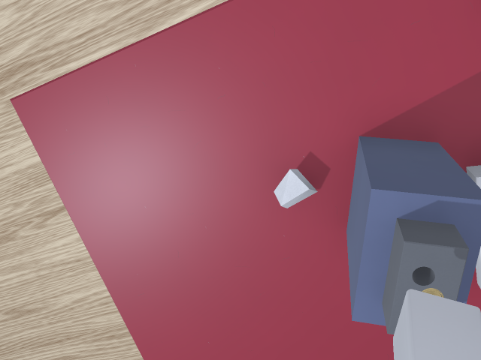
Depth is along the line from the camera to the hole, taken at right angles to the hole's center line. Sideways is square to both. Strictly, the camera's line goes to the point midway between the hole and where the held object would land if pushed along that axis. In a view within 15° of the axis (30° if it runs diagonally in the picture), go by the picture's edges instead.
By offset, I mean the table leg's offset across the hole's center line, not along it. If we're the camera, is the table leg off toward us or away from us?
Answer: toward us
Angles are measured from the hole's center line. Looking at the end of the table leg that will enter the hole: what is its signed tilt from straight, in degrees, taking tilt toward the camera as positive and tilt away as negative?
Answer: -4°
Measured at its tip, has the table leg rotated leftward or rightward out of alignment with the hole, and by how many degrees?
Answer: Rightward, 7°
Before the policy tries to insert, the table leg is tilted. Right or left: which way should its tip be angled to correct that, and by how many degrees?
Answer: Left, 7 degrees
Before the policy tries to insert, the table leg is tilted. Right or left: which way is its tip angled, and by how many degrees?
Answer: Right, 7 degrees
